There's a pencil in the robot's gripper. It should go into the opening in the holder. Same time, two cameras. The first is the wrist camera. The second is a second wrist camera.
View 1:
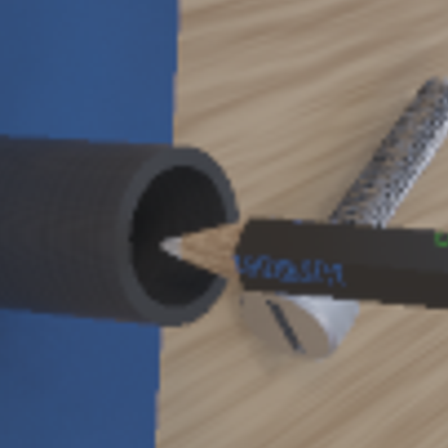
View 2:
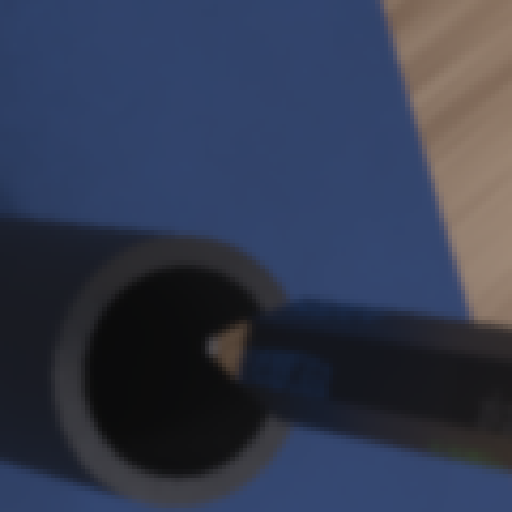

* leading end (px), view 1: (163, 245)
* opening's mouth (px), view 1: (180, 236)
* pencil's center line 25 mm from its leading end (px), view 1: (386, 264)
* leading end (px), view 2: (213, 346)
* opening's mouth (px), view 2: (182, 371)
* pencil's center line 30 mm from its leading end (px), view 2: (442, 386)
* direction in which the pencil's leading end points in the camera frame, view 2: [-0.52, -0.06, 0.85]
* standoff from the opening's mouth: 0.2 mm
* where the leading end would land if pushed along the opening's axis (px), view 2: (212, 345)
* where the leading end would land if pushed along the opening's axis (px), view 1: (162, 245)
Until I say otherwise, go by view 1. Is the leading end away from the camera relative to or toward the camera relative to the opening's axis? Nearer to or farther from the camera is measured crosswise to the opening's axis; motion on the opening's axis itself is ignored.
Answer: toward
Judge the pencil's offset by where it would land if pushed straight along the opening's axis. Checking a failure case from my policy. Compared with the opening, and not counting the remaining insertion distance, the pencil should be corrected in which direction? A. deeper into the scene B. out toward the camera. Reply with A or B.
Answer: A
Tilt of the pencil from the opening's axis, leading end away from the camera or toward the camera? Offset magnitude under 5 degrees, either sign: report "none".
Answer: none
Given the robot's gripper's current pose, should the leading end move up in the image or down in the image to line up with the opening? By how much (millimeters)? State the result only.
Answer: up, 1.0 mm
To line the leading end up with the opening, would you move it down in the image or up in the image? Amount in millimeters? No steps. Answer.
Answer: up, 1.0 mm
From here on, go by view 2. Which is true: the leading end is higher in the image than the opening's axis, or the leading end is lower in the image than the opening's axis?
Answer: higher
